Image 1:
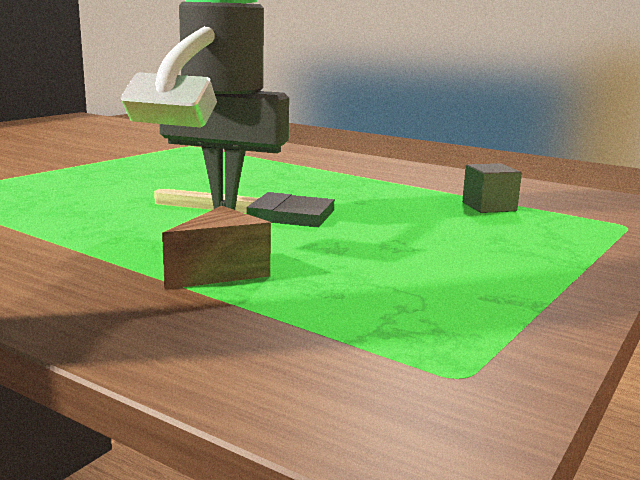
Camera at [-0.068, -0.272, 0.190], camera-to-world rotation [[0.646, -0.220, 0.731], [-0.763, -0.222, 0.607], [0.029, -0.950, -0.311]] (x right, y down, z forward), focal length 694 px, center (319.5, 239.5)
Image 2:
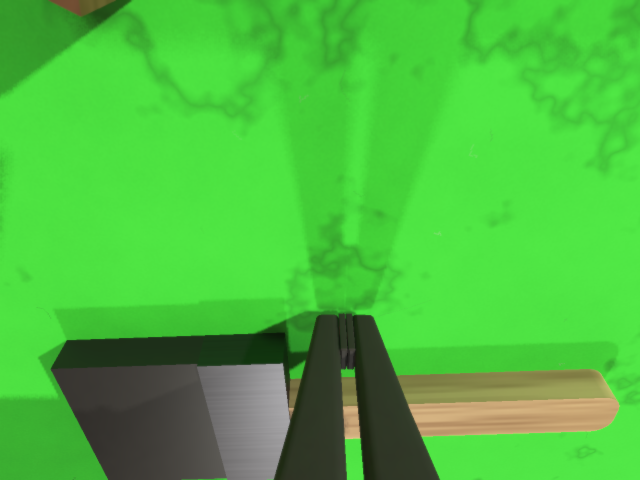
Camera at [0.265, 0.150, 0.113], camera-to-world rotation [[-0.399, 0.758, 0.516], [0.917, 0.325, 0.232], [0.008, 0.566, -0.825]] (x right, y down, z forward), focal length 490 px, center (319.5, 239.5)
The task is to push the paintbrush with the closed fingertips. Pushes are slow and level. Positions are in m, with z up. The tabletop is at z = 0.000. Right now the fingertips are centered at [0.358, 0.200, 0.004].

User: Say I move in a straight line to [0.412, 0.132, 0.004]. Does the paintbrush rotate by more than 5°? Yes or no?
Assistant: Yes
